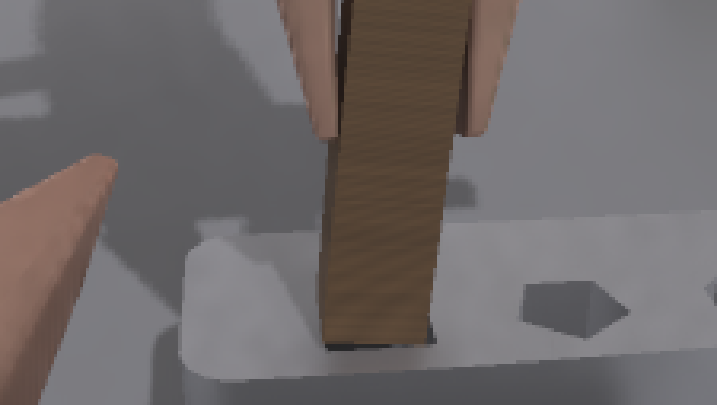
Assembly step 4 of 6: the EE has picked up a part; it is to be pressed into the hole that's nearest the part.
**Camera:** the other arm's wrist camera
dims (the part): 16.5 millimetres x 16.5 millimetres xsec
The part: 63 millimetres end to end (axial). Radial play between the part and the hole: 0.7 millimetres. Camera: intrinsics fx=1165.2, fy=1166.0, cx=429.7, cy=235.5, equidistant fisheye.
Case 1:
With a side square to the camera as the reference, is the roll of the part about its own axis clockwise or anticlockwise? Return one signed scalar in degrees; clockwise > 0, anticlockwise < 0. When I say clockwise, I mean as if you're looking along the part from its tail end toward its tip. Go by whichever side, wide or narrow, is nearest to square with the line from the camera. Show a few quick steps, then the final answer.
Across its tip, its midline runs from (319, 315) to (418, 318)
Square to the camera, that would run from (319, 311) to (418, 322)
So it's rolled about 9° anticlockwise
Answer: -9
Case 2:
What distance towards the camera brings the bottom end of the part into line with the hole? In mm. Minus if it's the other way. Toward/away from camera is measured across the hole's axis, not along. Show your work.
Tip at (369, 317), hole at (376, 318)
Gap along the axis ≈ 1.0 mm
Pushed straight in, it lands at (369, 322)
Its miss has a component of 3.4 px nearer to the camera
Scale that way ≈ 3.21 px/mm
Offset = 3.4 / 3.21 = 1.1 mm
Answer: -1.1
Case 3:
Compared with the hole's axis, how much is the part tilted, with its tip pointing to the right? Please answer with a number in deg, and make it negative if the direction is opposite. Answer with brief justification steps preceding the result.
Tip at (369, 317)
50 mm back along its center line: (401, 23)
If it were straight, that would be at (368, 23)
The difference has a component of 33.0 px to the right
At about 6.85 px/mm, that's 33.0 / 6.85 = 4.8 mm
Its tail end leans asin(4.8 / 50) = 6° that way, so its tip points to the left
Answer: -6
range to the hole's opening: 19.3 cm
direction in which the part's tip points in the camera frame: [-0.12, 0.89, 0.44]
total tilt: 6°
